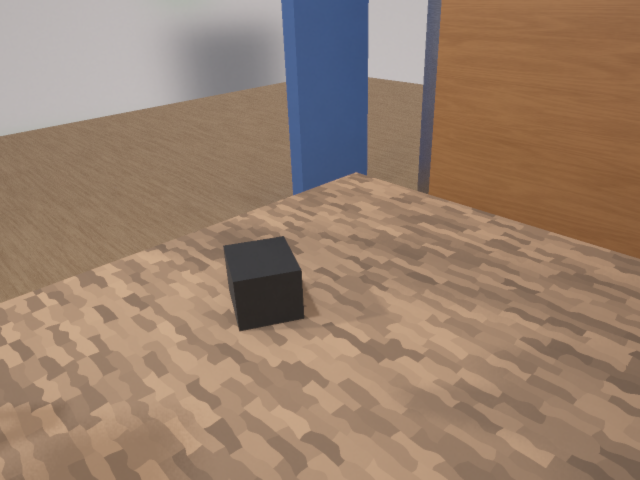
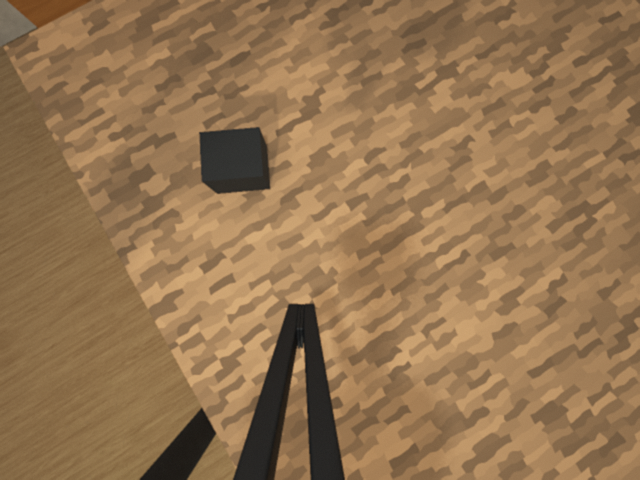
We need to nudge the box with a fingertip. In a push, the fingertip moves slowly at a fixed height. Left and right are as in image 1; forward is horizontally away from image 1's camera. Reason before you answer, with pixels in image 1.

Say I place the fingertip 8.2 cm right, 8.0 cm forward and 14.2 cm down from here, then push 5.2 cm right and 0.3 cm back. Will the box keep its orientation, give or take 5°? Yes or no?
Center of mass: [262, 281]
Path: [197, 302] to [261, 303]
Looking along the push, its line passes 3.4 cm right of the center of mass.
Pushing on the right turns it counterclockwise.
Answer: No
